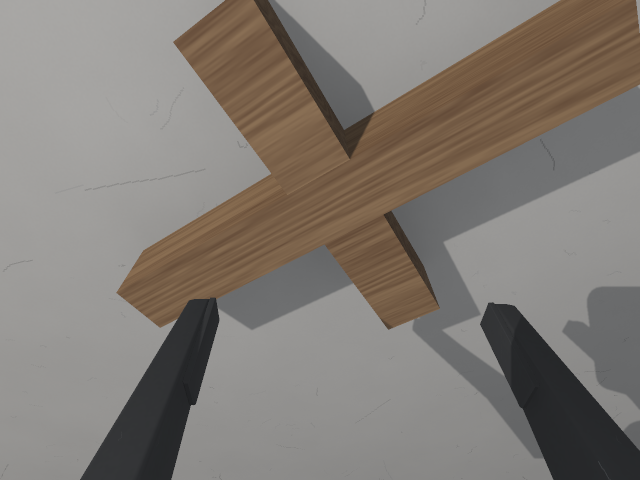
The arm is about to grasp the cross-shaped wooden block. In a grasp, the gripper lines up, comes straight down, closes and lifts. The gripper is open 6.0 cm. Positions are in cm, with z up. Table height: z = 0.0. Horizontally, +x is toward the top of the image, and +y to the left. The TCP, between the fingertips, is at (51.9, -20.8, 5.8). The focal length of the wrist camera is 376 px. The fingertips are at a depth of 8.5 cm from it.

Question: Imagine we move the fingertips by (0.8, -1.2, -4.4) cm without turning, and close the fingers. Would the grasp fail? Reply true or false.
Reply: true

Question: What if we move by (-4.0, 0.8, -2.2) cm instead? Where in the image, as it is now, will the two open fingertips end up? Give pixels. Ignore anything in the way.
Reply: (226, 349) and (407, 351)

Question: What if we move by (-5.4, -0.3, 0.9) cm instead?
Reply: (252, 466) and (459, 467)

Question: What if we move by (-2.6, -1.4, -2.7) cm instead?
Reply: (290, 306) and (475, 309)

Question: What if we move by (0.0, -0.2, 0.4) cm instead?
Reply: (226, 320) and (501, 324)

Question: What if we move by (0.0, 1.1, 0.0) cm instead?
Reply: (170, 308) and (437, 313)

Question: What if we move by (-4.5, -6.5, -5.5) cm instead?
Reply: (420, 291) and (563, 293)

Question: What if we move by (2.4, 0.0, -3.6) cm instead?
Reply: (232, 146) and (456, 153)
